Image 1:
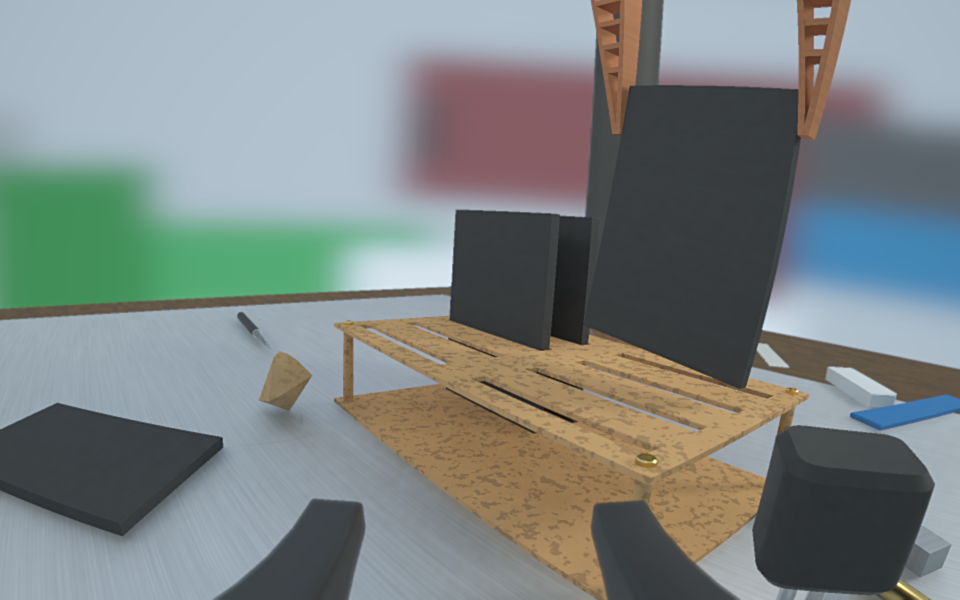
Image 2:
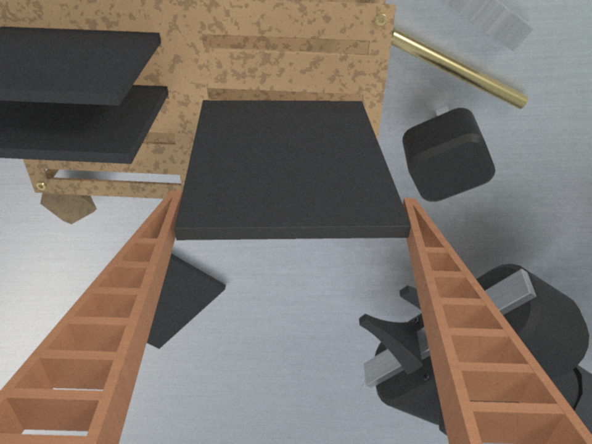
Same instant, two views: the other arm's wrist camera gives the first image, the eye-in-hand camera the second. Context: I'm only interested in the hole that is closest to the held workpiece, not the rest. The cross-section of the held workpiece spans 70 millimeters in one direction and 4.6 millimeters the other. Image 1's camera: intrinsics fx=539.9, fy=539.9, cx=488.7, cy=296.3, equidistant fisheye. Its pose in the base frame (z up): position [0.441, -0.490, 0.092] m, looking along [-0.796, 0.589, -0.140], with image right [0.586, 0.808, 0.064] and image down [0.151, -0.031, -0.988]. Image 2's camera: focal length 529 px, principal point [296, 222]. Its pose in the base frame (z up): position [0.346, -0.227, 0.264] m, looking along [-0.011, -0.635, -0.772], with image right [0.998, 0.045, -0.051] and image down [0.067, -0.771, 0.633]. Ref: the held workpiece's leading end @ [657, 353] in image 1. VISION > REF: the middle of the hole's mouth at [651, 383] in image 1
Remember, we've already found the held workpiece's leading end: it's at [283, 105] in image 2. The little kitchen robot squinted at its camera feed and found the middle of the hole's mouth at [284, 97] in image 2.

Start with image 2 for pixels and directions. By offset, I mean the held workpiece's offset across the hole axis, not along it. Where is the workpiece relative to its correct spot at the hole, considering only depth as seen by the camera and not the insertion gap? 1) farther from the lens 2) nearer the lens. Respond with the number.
2

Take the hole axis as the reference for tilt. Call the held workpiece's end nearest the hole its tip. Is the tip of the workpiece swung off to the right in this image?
No.

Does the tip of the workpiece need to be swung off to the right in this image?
Yes.

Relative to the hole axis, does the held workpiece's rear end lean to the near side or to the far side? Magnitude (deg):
near side, 5°

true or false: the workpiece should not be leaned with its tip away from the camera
true
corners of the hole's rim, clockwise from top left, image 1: [572, 361], [583, 359], [744, 409], [735, 413]
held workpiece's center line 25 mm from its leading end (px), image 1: [674, 284]
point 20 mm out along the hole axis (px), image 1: [658, 327]
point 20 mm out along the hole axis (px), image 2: [281, 118]
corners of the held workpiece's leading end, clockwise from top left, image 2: [202, 99], [361, 100], [360, 110], [203, 109]
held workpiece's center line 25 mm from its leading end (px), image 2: [285, 130]
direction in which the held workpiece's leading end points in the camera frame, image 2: [-0.06, -0.58, 0.81]
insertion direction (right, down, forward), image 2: [0.05, -0.63, 0.77]
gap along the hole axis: 10.6 mm
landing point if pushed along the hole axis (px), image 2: [284, 94]
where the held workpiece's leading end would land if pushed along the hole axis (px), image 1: [653, 382]

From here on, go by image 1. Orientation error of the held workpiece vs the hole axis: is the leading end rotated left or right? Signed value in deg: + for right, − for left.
-7
